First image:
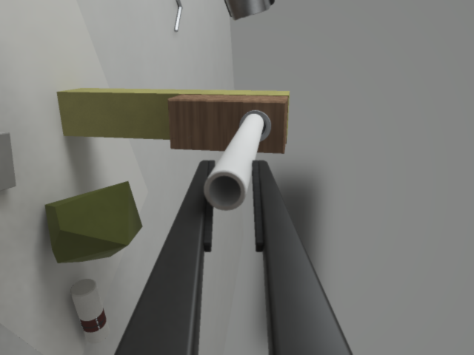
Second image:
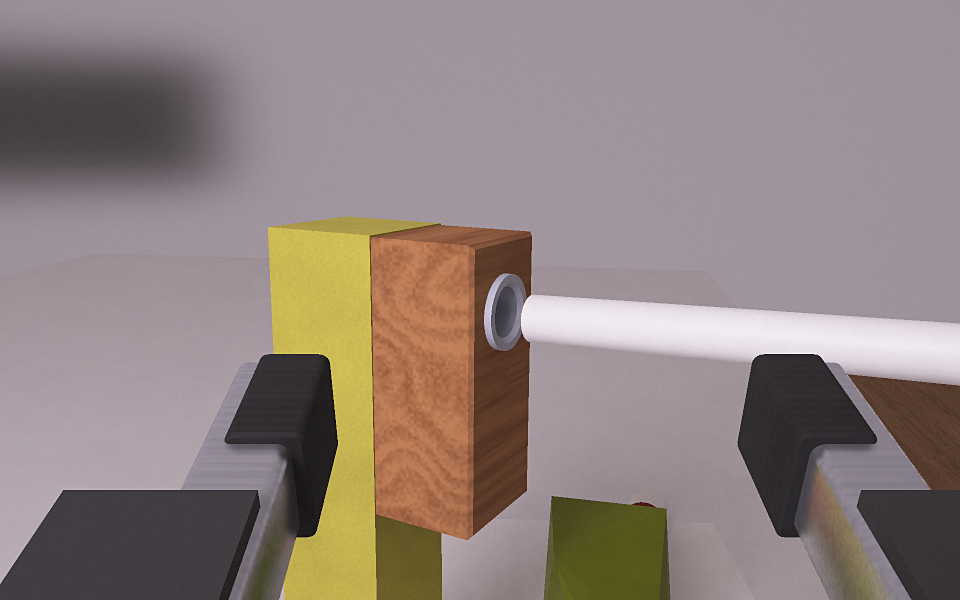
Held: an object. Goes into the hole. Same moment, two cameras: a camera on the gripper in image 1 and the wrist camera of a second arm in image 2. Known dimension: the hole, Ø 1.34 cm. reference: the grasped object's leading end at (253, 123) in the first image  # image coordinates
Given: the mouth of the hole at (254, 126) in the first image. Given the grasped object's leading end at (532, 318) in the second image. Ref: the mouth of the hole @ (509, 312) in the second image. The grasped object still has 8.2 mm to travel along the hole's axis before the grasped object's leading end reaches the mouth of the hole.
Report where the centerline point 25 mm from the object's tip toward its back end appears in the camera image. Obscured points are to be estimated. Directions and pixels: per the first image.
(250, 130)
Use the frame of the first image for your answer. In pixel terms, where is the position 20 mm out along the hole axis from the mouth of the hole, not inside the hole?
(251, 133)
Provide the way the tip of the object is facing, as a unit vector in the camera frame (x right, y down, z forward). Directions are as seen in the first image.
[0.12, -0.30, 0.95]
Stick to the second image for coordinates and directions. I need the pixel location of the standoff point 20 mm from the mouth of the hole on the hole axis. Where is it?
(581, 321)
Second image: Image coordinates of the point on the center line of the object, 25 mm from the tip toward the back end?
(627, 326)
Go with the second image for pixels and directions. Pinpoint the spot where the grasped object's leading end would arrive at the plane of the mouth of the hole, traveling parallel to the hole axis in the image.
(503, 314)
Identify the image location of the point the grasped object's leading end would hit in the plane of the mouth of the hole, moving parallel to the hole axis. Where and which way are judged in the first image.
(255, 121)
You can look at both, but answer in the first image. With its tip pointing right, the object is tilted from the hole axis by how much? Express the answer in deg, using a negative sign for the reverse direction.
-3
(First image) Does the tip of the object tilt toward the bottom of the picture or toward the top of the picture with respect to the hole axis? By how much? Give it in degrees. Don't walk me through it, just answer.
down, 2°
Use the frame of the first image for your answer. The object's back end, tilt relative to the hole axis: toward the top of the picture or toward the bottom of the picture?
up
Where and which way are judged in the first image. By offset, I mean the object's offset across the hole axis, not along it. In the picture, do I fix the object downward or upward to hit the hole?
Fix it downward in the picture.
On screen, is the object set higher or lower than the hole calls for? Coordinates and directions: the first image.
higher
